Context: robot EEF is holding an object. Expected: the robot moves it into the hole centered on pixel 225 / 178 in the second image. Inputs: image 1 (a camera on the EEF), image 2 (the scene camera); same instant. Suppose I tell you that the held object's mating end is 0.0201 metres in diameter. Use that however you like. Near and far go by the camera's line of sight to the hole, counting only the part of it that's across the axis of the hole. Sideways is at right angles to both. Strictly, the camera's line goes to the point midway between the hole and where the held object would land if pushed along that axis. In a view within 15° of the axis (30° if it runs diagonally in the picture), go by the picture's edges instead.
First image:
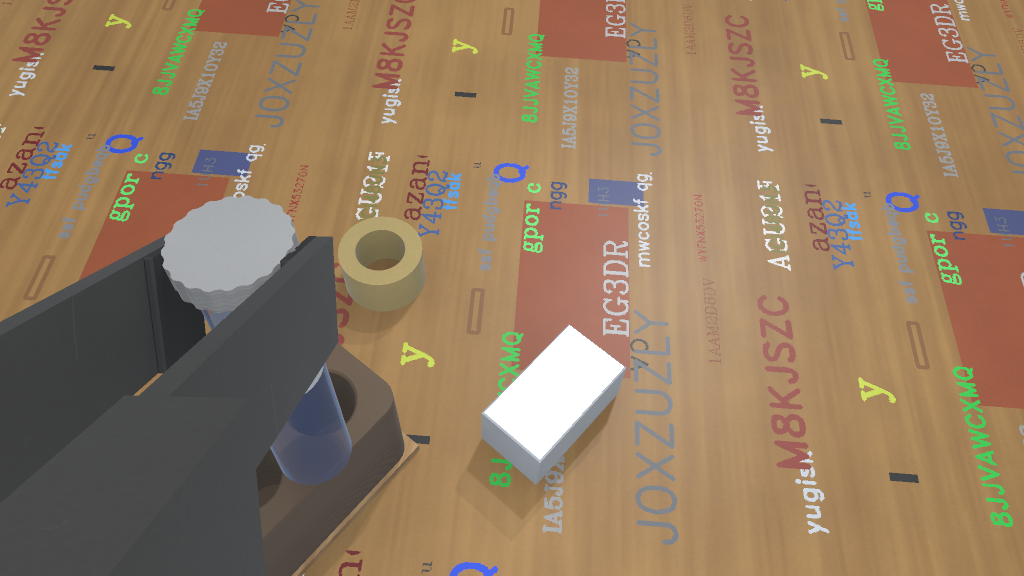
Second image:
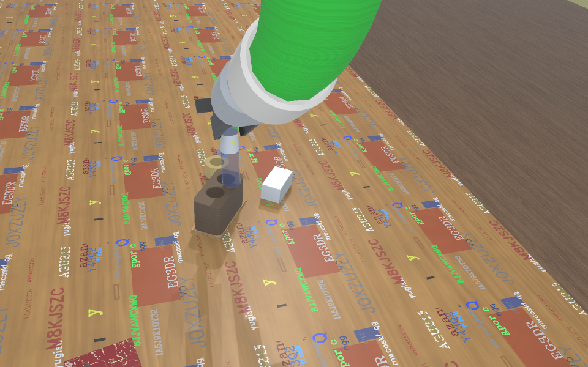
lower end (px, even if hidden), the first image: (315, 452)
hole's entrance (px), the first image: (319, 402)
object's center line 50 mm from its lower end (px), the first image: (273, 349)
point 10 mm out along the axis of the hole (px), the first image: (313, 387)
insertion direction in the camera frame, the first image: [-0.03, 0.54, 0.84]
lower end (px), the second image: (231, 183)
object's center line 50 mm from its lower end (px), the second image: (229, 144)
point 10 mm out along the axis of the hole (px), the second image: (226, 171)
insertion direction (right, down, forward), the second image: [-0.09, 0.81, 0.58]
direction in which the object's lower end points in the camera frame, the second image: [-0.02, 0.86, 0.50]
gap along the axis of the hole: 3.9 mm
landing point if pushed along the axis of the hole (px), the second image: (231, 186)
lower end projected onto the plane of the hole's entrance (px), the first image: (318, 457)
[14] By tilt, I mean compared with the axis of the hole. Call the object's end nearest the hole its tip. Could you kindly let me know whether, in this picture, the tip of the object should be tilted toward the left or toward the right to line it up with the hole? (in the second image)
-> The tip should be tilted toward the left.
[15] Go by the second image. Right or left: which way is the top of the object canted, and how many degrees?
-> Left, 4 degrees
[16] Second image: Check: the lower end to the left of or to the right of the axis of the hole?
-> right
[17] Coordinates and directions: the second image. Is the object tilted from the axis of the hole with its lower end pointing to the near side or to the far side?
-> near side
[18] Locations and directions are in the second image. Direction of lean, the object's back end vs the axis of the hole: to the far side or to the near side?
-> far side
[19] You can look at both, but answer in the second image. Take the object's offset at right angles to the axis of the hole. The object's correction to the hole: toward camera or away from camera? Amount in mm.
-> Away from camera, 15.7 mm.
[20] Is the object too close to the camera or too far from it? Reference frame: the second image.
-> Too close
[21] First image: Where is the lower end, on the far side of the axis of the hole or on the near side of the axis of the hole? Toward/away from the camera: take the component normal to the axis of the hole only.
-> near side
